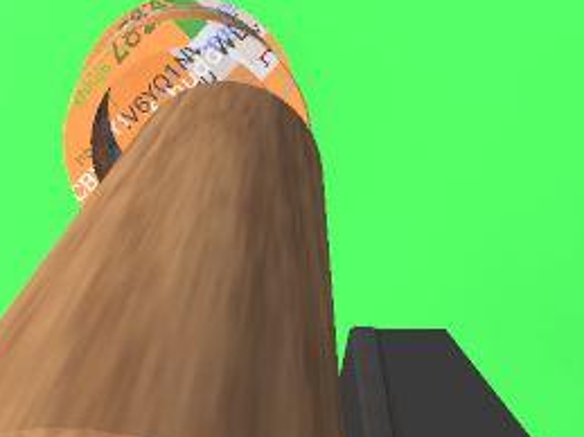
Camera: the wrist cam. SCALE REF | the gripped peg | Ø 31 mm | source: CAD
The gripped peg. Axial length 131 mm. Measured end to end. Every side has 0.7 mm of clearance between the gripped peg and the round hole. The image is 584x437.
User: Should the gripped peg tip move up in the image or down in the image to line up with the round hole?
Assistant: up
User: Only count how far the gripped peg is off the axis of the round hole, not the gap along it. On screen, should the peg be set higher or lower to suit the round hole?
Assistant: higher
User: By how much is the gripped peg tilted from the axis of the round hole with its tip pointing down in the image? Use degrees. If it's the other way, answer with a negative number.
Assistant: -2
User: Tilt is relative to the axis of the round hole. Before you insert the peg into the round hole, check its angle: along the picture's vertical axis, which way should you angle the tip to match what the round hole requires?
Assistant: Down
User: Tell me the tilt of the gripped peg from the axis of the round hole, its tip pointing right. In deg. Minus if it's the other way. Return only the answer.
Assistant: 5
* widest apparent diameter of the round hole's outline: 193 px
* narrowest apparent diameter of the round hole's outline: 190 px
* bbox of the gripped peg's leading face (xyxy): [129, 81, 322, 270]
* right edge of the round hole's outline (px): (284, 145)
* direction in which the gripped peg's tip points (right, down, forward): [0.11, -0.29, 0.95]
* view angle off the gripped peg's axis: 13 degrees
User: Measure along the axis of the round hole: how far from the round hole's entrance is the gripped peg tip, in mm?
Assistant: Unclear when looking along the axis: probably 1 to 22 mm. A side view would help.
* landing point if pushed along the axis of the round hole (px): (222, 166)
